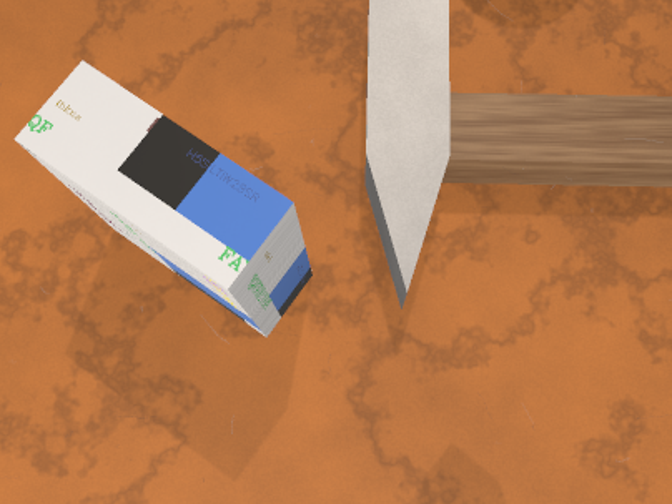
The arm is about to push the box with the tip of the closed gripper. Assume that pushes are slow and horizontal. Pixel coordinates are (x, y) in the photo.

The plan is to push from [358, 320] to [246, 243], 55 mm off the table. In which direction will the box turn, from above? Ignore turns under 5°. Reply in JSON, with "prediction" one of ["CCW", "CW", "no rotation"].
{"prediction": "no rotation"}
